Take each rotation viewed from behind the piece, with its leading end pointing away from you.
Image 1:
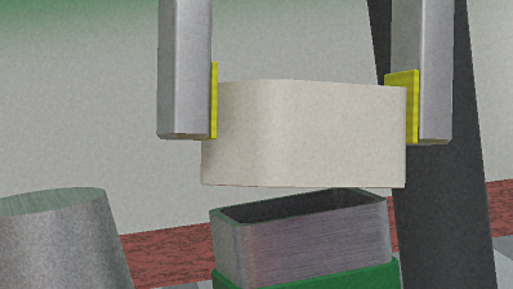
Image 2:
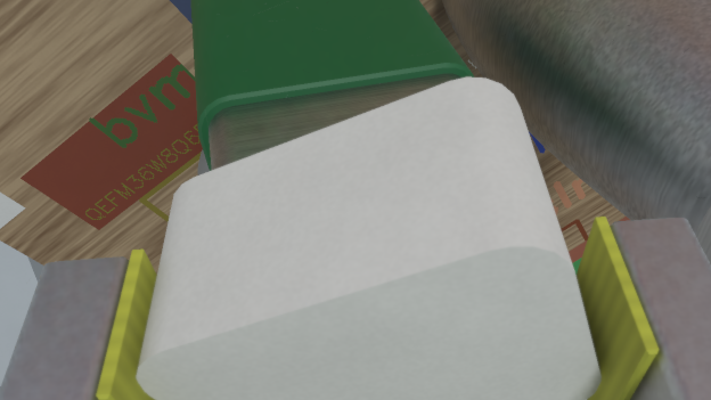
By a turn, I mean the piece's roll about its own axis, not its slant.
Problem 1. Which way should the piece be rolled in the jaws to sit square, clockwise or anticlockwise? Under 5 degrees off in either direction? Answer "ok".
clockwise
